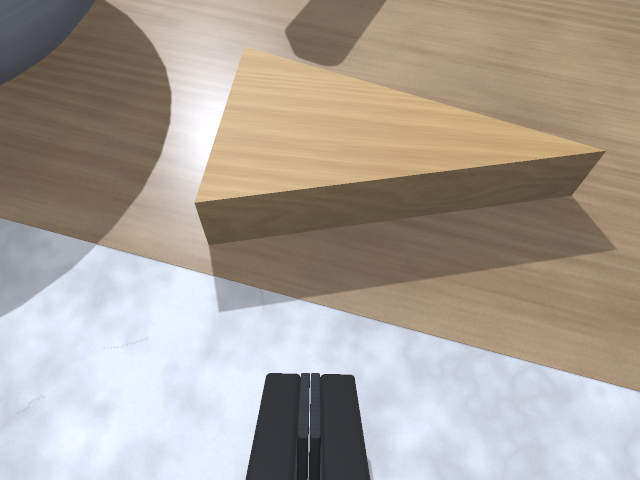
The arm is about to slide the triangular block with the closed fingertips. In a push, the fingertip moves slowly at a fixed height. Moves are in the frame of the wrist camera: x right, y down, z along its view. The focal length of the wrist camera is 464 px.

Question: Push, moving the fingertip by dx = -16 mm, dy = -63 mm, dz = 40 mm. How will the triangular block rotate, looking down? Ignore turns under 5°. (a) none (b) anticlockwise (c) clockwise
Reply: c

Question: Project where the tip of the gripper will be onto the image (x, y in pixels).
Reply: (262, 162)
